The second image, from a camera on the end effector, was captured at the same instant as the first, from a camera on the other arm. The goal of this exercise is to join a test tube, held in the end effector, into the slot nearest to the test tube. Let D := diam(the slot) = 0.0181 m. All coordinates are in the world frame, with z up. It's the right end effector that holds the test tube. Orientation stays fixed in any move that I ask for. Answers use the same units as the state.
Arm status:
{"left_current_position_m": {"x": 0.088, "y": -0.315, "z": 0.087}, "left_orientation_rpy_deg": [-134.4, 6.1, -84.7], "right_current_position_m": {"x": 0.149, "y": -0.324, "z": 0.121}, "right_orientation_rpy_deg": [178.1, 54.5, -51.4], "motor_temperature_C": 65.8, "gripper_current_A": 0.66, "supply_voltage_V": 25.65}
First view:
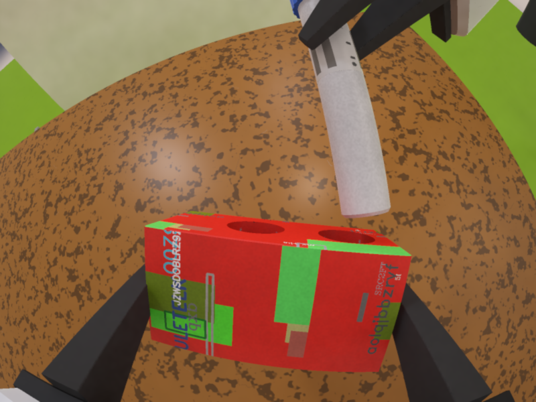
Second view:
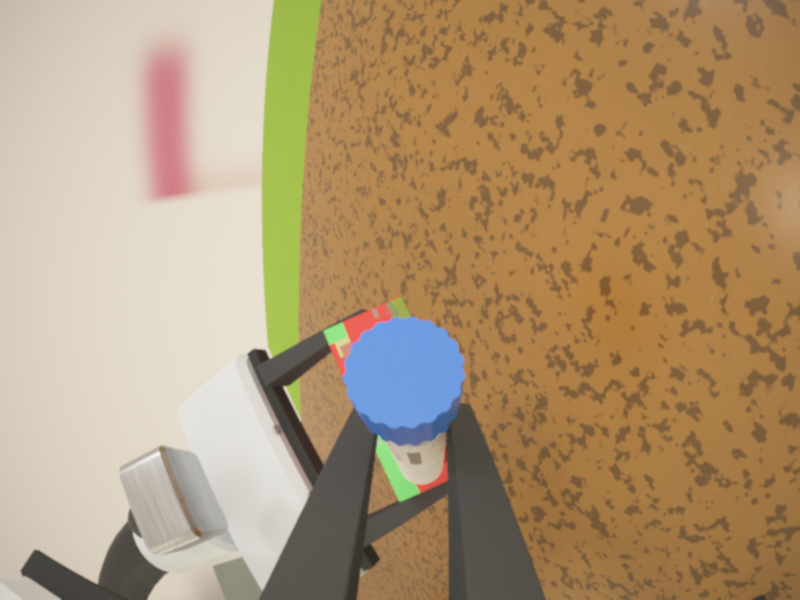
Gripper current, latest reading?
0.66 A
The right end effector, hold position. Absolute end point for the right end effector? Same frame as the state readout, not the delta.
{"x": 0.149, "y": -0.324, "z": 0.121}
